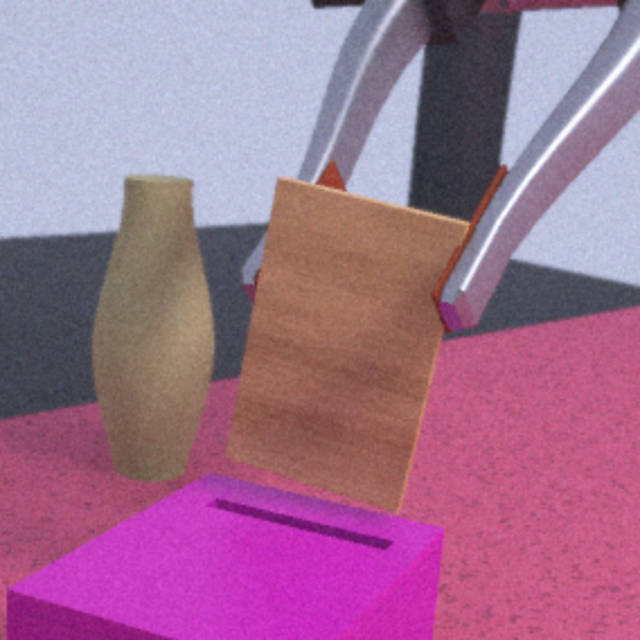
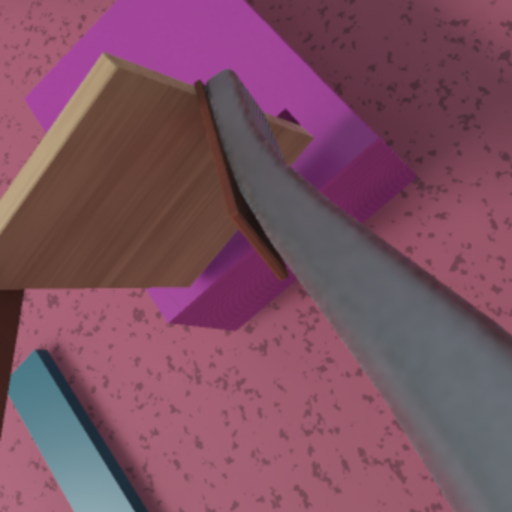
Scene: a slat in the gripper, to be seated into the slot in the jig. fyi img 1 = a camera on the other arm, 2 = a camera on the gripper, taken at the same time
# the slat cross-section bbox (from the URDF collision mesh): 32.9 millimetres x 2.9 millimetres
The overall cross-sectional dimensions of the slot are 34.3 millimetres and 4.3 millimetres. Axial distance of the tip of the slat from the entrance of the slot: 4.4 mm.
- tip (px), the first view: (311, 483)
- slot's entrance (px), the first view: (297, 523)
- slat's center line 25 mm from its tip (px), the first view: (340, 350)
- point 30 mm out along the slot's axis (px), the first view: (309, 354)
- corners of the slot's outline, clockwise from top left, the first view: (204, 505), (216, 498), (394, 541), (385, 550)
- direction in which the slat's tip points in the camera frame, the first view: [-0.20, 0.93, 0.31]
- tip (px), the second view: (244, 209)
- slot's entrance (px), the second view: (220, 184)
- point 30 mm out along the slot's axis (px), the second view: (131, 142)
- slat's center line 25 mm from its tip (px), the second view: (159, 196)
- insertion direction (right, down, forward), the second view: [0.54, 0.25, 0.80]
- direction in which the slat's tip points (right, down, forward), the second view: [0.61, 0.15, 0.78]
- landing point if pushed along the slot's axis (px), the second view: (254, 214)
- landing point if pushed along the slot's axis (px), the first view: (310, 506)
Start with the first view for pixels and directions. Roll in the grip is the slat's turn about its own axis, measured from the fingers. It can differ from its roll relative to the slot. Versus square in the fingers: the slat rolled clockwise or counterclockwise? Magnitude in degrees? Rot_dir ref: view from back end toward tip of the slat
counterclockwise, 15.2°
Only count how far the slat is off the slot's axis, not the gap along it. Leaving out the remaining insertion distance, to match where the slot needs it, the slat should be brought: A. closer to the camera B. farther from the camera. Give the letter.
A
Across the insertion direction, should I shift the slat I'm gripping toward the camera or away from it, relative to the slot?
I should shift it toward the camera.
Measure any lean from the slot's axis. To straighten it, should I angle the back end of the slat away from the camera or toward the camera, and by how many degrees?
Away from the camera, 1.7 degrees
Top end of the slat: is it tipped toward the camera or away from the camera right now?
toward
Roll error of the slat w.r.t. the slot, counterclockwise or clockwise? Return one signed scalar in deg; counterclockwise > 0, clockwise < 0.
+5.5
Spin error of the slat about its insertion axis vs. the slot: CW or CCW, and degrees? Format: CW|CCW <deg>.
CCW 5.5
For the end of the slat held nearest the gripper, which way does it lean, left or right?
right
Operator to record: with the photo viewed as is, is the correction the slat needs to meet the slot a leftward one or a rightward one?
Leftward
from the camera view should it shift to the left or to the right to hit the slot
to the left
